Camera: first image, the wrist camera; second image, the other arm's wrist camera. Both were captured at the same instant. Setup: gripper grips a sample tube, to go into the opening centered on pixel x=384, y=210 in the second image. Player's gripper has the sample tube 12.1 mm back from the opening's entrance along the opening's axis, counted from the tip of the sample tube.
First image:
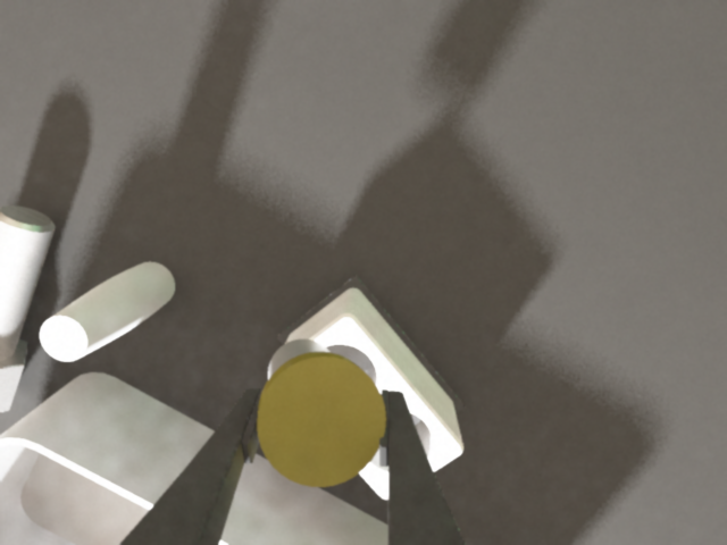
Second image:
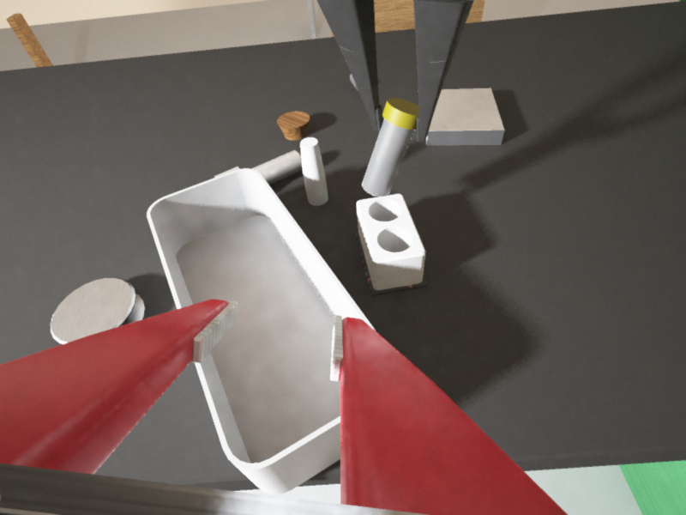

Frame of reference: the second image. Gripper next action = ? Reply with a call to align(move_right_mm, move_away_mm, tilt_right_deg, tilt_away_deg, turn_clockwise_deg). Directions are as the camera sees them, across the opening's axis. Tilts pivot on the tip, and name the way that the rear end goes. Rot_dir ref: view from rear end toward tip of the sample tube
align(7.7, -12.5, -19, -9, 0)
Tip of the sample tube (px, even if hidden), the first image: (302, 372)
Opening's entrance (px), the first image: (340, 378)
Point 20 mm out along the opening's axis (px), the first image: (335, 404)
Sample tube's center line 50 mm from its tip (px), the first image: (314, 402)
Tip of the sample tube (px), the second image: (375, 189)
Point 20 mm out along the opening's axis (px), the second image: (384, 191)
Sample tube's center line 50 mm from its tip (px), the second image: (396, 132)
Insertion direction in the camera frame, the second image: [0.08, 0.67, 0.74]
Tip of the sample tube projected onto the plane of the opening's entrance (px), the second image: (375, 200)
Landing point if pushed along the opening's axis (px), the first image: (307, 358)

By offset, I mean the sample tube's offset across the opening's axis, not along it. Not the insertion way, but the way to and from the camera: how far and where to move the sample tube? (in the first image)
4.0 mm farther from the camera

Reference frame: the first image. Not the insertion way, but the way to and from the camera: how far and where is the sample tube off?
4.0 mm too close to the camera
